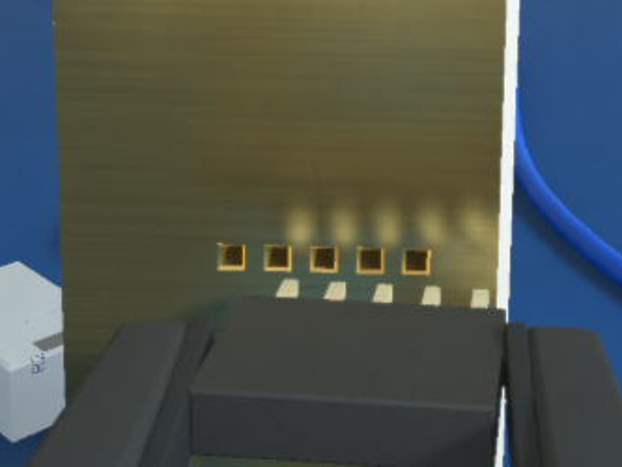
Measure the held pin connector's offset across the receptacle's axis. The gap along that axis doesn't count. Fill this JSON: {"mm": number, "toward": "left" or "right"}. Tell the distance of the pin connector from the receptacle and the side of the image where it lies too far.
{"mm": 7, "toward": "right"}
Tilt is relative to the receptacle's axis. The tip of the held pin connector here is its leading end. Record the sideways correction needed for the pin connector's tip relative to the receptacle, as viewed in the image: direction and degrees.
Left, 5°
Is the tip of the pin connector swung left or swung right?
It's swung right.
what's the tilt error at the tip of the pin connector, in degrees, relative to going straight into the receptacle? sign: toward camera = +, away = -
-3°
